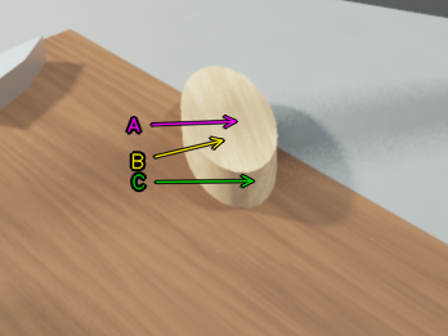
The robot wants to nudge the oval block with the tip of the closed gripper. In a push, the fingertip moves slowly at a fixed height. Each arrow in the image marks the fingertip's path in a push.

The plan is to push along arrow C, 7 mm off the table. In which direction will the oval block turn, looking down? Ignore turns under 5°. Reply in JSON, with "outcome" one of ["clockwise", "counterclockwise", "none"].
{"outcome": "counterclockwise"}

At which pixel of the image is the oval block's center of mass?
(227, 130)

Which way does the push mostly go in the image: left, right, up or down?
right
